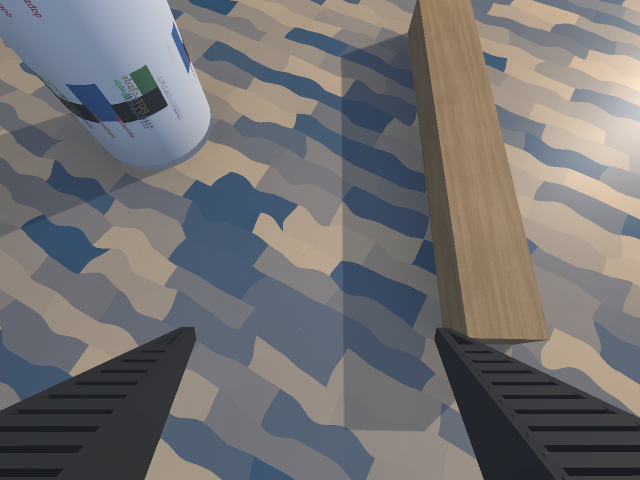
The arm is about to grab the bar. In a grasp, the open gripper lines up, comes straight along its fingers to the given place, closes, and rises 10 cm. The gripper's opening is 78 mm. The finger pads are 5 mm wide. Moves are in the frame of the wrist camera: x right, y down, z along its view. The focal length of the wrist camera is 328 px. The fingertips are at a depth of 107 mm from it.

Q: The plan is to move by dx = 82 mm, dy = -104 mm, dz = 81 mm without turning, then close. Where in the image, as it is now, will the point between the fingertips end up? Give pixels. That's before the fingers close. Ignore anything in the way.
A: (461, 111)

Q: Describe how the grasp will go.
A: It's held firmly, and lifts cleanly.

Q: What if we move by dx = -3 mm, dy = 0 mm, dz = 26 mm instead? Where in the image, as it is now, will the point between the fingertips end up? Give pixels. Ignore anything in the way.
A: (310, 315)

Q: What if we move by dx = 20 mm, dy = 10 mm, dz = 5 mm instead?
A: (374, 358)

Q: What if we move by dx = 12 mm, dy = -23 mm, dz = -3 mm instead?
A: (353, 264)

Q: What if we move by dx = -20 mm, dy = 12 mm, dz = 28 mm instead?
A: (266, 344)

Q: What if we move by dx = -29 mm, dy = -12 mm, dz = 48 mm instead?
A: (255, 279)

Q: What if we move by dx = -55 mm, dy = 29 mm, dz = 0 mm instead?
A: (145, 423)

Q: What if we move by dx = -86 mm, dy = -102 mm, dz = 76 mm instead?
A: (162, 111)
